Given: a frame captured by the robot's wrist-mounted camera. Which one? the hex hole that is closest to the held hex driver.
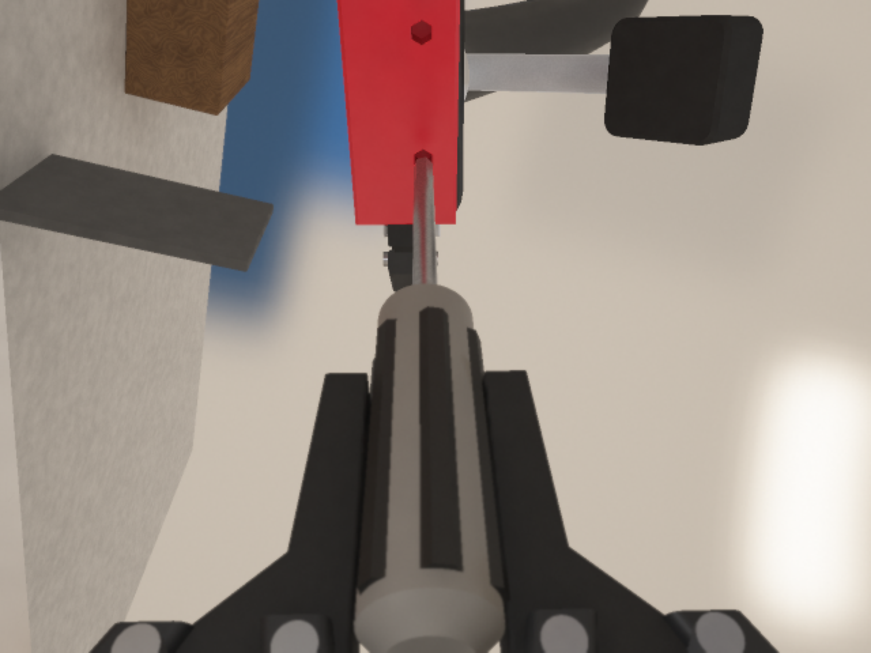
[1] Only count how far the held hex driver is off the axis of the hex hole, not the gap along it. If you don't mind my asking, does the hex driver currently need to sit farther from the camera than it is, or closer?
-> farther
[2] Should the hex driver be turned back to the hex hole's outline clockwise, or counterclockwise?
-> counterclockwise
